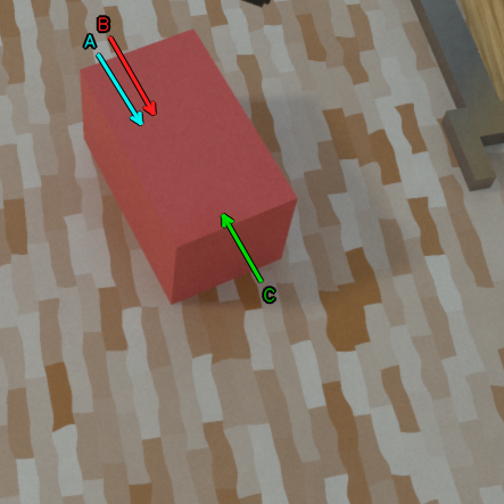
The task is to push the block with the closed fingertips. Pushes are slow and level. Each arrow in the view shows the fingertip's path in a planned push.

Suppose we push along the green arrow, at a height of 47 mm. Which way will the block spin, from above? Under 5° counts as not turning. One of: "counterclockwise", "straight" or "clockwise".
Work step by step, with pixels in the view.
The push goes from [260, 280] to [223, 215].
In the view, it goes mostly up.
The center of mass is at [182, 166]. Projected to the push's height, it's at [184, 146].
The push's line passes through the center of mass.
Pushing up, through the center of mass, slides it with almost no turn.
Answer: straight
